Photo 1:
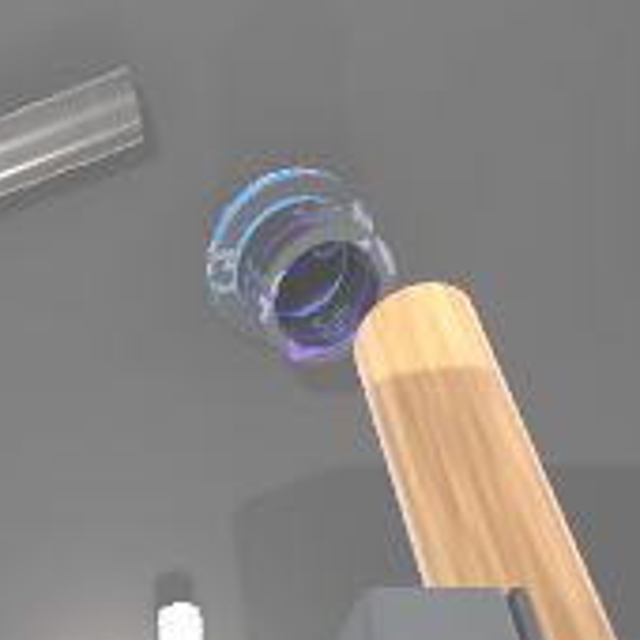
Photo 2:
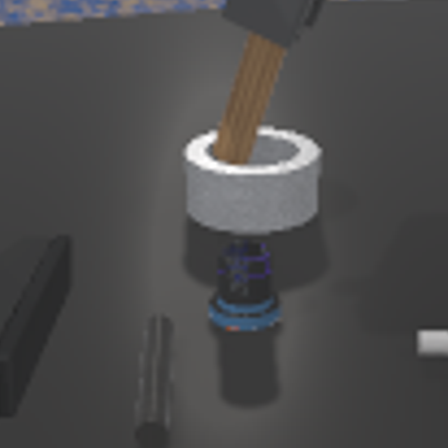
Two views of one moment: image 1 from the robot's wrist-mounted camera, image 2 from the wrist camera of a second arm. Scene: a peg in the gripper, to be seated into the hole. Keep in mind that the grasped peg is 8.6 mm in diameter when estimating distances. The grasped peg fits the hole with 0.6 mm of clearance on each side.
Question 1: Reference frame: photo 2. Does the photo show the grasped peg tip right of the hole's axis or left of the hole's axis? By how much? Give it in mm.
Left, 2.9 mm
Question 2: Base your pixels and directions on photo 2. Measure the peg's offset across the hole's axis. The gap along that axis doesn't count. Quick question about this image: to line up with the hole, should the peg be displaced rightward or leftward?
It should be displaced rightward.
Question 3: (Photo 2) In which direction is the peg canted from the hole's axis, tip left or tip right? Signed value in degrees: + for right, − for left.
-16.2
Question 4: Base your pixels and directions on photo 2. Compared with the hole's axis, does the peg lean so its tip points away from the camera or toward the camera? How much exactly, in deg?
Away, 7.2°
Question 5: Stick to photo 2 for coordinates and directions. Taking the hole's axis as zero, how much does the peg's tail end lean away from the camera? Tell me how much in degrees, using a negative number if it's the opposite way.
-7.2
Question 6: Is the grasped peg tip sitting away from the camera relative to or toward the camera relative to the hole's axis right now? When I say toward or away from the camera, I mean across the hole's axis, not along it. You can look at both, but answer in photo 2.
Away
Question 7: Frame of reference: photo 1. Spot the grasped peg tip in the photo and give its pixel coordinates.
[413, 335]
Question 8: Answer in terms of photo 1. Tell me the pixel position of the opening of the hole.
[326, 296]
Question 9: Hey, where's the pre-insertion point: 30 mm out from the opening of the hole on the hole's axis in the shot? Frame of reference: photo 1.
[440, 407]
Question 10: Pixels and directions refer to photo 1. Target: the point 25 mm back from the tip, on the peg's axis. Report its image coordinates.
[500, 573]
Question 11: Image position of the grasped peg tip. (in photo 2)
[230, 155]
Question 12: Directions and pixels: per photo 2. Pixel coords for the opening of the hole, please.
[244, 250]
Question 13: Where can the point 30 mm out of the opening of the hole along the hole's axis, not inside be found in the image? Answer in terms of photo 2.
[243, 125]
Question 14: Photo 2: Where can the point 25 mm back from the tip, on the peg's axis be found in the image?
[263, 54]
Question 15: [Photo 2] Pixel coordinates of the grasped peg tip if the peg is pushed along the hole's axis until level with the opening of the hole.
[231, 249]
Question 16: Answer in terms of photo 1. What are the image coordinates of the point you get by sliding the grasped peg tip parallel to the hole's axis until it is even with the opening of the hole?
[330, 262]
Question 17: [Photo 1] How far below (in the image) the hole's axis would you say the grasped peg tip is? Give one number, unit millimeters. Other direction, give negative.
-2.9
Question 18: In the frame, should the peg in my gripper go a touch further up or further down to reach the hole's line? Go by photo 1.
down
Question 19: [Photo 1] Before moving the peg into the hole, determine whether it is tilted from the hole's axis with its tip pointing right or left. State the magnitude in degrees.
Right, 1.4°
